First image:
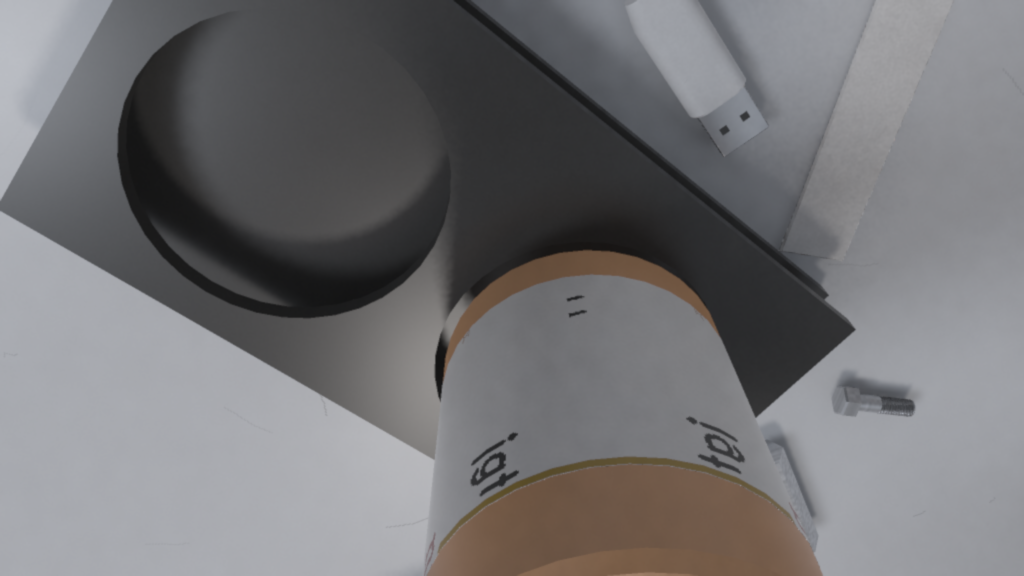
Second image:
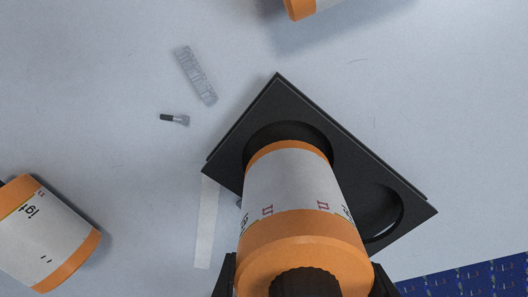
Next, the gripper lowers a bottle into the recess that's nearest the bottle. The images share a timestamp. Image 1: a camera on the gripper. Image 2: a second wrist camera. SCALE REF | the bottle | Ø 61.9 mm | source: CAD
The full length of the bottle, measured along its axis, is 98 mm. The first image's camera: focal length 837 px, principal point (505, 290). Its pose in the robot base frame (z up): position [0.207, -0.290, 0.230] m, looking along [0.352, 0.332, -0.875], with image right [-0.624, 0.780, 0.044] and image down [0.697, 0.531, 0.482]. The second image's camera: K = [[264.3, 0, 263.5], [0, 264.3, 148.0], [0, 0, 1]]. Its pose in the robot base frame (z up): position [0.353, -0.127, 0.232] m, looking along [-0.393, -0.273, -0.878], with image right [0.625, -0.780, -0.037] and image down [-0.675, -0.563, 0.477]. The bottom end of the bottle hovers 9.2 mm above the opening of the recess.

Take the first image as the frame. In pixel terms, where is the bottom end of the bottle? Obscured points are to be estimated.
(582, 369)
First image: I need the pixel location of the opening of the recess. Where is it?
(576, 370)
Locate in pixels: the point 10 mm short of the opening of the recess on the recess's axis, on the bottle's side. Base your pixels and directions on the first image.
(581, 394)
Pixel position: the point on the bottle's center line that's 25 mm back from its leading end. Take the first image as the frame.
(592, 440)
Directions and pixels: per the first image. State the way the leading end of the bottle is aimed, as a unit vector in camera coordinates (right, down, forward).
[0.00, -0.48, 0.88]
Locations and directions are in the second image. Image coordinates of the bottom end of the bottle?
(287, 176)
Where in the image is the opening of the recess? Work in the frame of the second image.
(287, 162)
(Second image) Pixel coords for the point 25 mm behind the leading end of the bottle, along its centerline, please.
(291, 199)
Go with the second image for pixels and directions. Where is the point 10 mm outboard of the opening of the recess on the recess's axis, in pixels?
(288, 170)
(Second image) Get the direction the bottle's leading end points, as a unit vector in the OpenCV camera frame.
[0.00, -0.48, 0.88]
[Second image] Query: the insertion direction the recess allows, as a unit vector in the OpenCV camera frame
[0.04, -0.48, 0.88]
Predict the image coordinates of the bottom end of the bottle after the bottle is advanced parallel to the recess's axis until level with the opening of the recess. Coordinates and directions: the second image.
(287, 169)
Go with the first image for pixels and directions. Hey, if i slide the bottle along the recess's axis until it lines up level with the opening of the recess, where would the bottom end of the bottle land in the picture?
(577, 347)
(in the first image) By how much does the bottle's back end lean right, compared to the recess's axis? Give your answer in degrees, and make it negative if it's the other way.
-2.2
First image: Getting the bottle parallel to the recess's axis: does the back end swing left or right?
right
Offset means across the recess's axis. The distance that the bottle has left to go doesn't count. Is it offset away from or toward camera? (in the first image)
Toward
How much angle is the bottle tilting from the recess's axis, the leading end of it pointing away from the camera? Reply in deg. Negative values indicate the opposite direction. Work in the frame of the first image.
0.7
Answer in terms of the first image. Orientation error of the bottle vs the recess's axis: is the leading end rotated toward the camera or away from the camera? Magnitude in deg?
0.7 degrees away
